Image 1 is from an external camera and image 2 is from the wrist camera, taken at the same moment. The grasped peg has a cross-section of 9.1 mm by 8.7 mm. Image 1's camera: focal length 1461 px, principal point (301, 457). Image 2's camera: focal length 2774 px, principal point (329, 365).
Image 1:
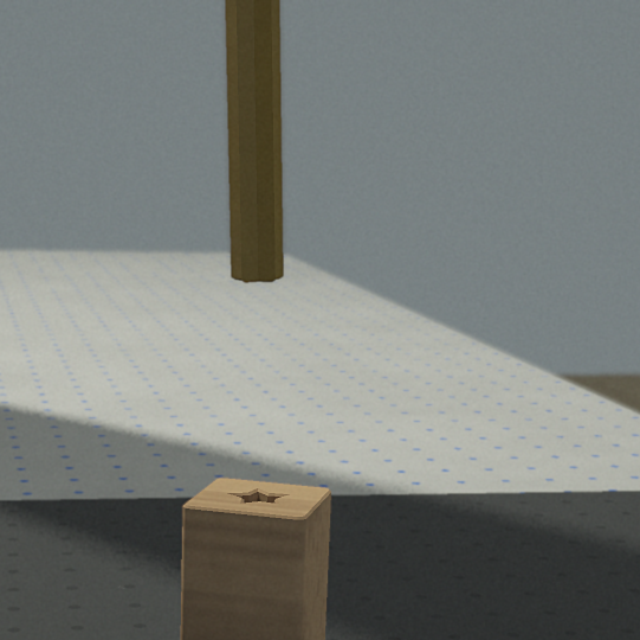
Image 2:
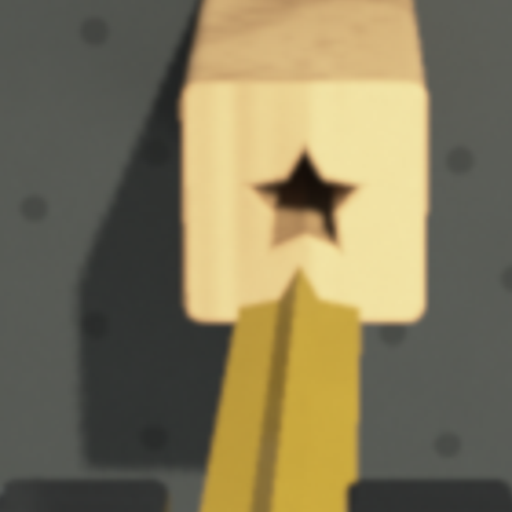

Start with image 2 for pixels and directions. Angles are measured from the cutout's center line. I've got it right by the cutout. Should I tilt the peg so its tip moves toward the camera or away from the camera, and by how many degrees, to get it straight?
Tip toward the camera, 2.5°
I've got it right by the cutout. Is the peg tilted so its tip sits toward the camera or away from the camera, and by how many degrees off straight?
Tip away from the camera, 2.5°
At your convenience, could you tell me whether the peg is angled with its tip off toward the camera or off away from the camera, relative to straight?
Away
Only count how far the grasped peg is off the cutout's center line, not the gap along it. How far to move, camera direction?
1.4 mm away from the camera.
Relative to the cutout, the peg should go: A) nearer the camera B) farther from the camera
B
